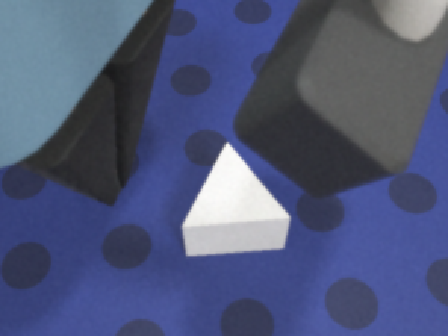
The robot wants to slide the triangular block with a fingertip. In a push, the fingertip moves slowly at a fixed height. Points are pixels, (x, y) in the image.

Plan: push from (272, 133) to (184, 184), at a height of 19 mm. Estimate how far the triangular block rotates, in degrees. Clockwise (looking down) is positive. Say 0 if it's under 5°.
-71

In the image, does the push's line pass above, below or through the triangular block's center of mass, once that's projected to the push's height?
Above it

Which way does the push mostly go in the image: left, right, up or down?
left
